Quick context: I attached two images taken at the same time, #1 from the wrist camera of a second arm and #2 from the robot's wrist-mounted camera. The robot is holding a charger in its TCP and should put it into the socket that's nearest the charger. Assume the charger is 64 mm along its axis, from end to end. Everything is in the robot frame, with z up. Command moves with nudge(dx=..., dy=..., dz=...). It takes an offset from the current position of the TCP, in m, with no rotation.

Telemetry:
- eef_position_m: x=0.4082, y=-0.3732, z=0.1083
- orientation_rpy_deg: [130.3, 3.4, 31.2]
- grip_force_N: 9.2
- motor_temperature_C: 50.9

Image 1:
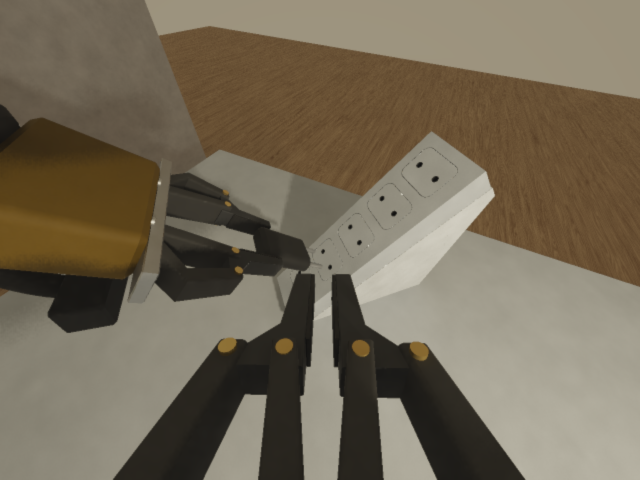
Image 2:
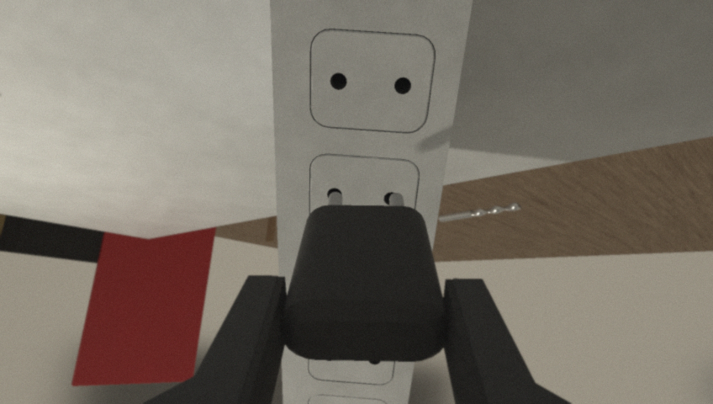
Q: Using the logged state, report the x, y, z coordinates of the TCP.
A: x=0.4082, y=-0.3732, z=0.1083
